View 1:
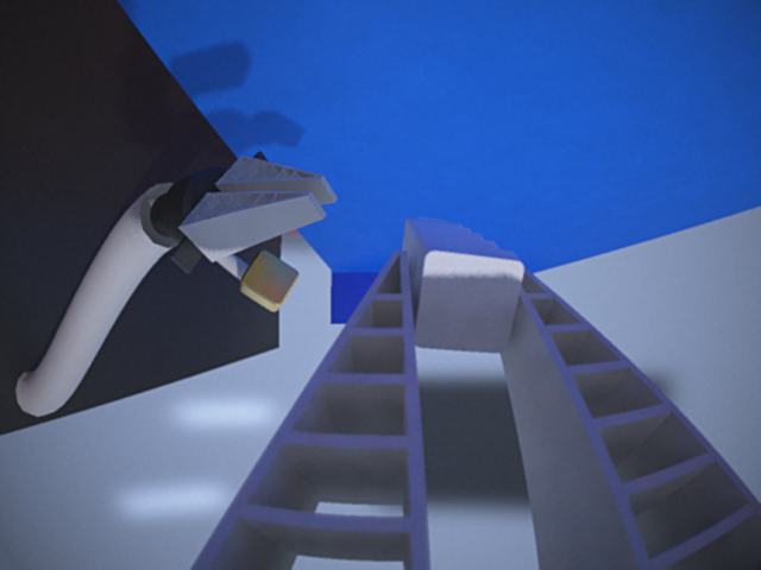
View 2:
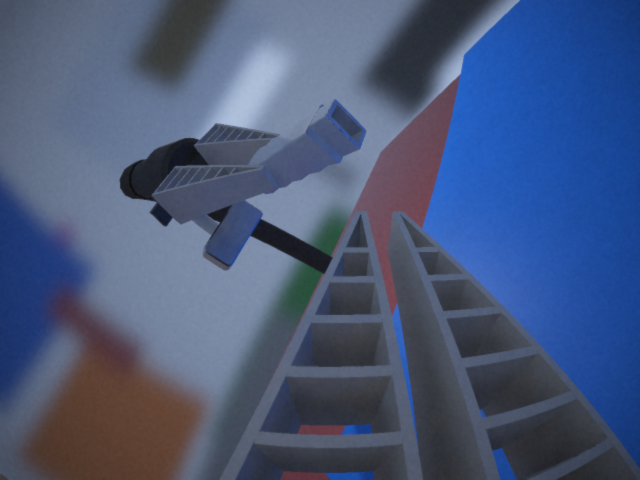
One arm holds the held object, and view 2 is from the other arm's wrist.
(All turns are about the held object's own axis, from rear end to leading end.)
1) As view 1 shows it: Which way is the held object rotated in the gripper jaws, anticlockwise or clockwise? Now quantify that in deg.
6 degrees clockwise

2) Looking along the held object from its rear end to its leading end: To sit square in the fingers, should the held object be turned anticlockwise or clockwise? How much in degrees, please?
6 degrees anticlockwise

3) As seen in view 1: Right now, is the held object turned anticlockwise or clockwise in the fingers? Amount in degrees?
6 degrees clockwise

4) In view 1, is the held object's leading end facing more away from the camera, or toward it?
away
